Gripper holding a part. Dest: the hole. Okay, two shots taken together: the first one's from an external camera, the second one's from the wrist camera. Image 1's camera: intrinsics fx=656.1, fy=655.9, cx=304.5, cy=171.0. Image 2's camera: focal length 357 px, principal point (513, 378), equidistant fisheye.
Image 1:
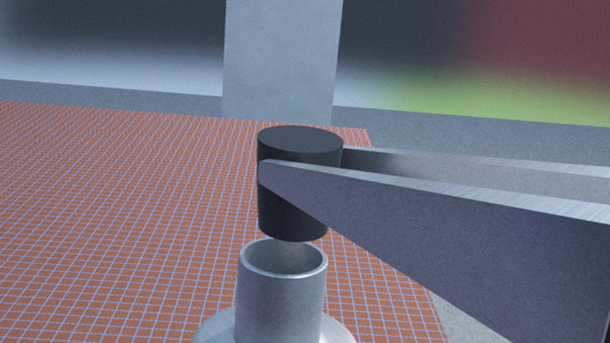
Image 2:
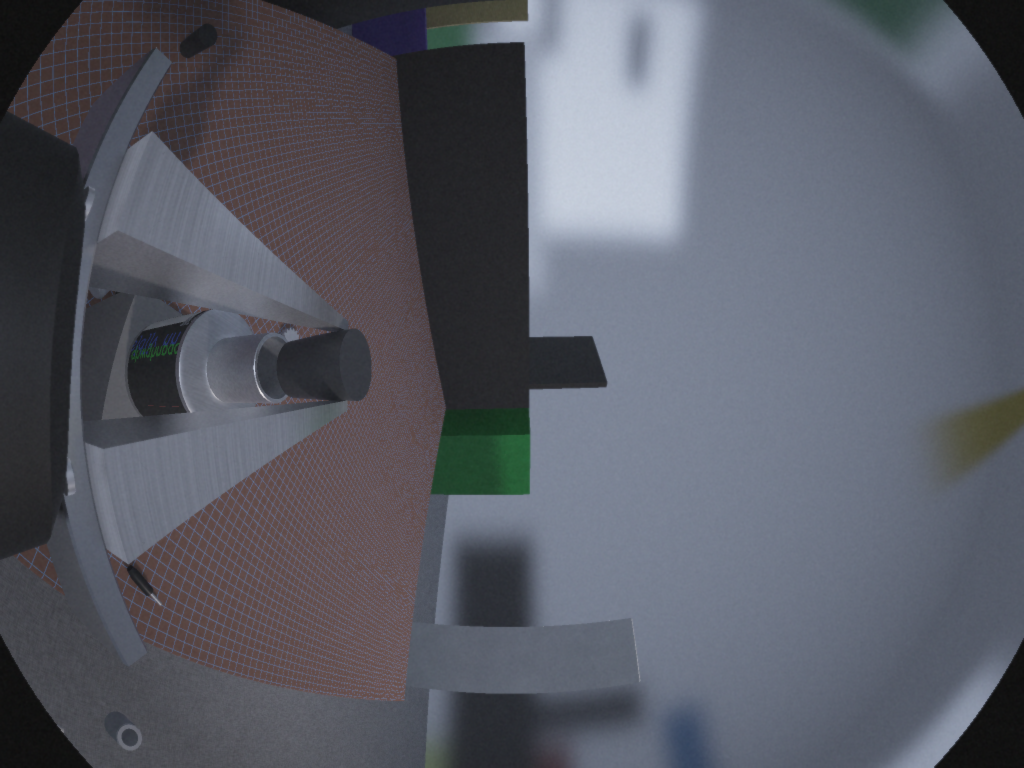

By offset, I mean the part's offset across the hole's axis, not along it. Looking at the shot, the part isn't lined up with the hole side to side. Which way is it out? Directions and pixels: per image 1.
Right
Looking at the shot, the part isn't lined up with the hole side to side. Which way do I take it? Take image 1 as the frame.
Left
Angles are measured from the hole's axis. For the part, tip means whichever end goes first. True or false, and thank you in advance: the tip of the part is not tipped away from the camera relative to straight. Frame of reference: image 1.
False
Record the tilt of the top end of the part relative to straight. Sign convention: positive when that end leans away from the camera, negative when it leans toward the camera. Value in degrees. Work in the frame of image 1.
-1.8°
